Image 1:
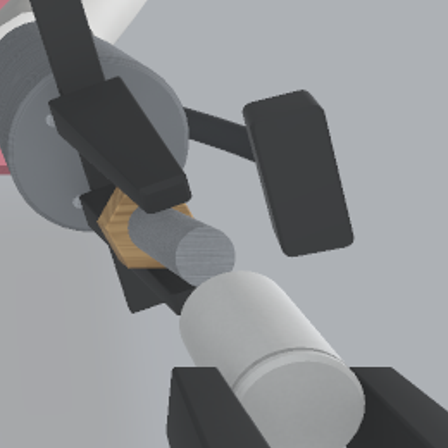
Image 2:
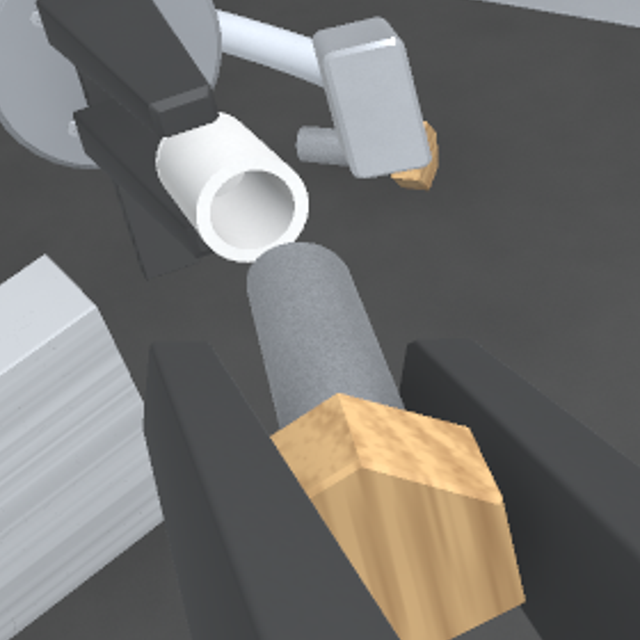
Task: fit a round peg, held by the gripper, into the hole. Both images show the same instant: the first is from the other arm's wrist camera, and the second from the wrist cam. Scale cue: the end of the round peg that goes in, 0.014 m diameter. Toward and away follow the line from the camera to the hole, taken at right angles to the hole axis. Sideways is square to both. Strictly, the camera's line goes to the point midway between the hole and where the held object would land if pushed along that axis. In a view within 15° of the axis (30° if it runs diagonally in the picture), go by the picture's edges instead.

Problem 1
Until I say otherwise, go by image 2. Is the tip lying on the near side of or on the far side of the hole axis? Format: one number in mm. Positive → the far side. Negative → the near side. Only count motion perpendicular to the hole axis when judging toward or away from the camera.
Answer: -8.3
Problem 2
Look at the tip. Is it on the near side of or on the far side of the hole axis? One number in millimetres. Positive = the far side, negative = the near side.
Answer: -8.3
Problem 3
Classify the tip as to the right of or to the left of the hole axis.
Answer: left
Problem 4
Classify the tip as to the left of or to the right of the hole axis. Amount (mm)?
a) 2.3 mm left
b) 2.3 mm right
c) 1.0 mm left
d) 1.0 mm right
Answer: a
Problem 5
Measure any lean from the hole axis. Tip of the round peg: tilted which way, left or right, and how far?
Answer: 14° to the right
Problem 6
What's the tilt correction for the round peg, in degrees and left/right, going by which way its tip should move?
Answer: 14° left
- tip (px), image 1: (205, 257)
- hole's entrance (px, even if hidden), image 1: (234, 320)
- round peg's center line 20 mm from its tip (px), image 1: (173, 239)
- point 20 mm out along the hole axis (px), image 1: (198, 267)
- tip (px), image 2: (298, 284)
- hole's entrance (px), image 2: (252, 210)
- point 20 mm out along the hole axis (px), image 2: (300, 264)
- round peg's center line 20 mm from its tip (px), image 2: (330, 383)
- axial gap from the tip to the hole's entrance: 34.8 mm
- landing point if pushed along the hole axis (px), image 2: (213, 186)
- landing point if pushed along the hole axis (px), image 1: (268, 346)
